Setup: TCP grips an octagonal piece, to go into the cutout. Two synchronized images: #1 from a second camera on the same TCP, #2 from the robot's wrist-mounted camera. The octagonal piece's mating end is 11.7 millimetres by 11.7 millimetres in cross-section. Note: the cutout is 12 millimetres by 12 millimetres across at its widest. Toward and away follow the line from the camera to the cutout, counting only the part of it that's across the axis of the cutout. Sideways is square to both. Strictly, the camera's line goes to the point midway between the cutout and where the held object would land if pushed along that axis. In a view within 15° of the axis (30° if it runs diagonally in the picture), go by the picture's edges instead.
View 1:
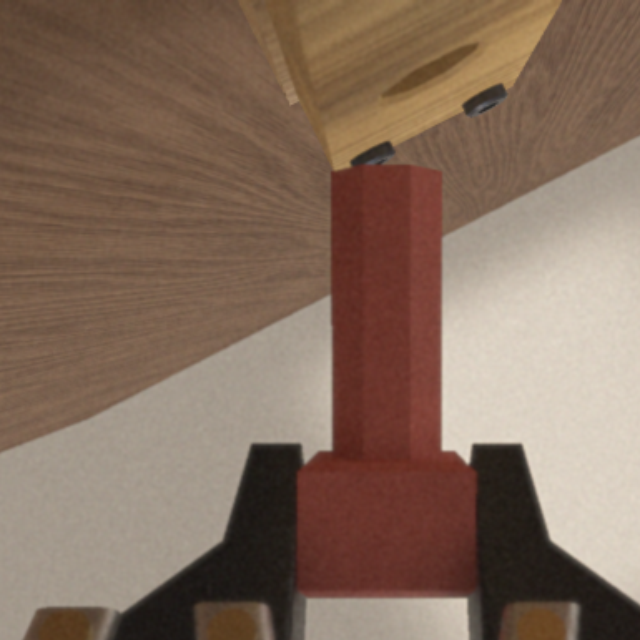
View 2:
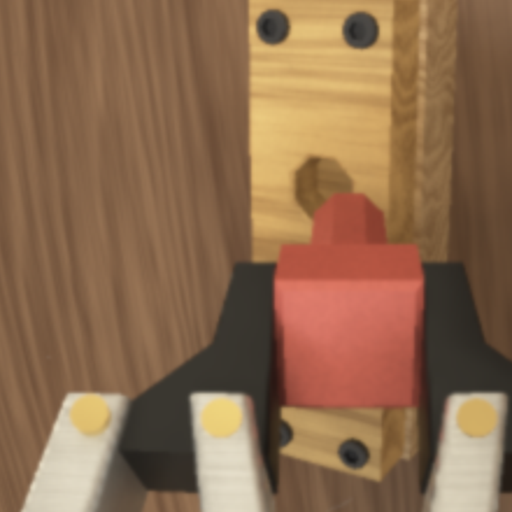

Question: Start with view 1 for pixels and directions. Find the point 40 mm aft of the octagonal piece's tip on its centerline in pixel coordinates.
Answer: (386, 546)

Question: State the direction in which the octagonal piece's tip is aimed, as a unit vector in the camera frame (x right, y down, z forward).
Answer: [0.00, -1.00, -0.03]

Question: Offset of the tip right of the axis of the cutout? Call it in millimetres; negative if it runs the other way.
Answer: -9.2

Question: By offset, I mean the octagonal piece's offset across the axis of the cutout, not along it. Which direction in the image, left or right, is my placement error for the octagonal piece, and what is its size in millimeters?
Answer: Left, 9.2 mm

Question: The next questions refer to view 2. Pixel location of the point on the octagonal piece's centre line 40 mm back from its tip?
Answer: (349, 335)

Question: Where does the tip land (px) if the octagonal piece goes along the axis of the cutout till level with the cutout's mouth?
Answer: (369, 215)

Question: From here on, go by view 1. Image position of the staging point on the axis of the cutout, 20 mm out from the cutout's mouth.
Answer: (512, 239)

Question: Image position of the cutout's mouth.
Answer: (432, 74)

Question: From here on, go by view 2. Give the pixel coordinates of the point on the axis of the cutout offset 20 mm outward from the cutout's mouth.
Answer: (261, 218)

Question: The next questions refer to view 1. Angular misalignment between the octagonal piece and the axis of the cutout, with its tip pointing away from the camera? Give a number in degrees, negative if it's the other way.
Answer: 7

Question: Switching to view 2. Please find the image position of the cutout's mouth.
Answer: (321, 191)

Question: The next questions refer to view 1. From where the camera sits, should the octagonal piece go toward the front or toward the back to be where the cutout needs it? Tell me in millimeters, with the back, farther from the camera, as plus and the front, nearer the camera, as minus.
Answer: +4.2 mm

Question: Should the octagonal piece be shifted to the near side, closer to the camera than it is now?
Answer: No

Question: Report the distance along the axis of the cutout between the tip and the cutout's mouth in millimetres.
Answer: 7.9 mm

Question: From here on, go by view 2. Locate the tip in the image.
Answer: (349, 226)

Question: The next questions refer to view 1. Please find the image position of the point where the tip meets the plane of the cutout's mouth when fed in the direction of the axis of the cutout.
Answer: (353, 108)

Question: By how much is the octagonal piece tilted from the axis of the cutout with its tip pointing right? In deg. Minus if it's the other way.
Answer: 26

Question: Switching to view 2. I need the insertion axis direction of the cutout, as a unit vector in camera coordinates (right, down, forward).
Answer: [0.45, -0.26, 0.85]

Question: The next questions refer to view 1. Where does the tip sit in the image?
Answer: (386, 175)

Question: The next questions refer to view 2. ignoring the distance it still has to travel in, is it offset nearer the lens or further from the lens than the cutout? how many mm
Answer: nearer the lens, 6.6 mm
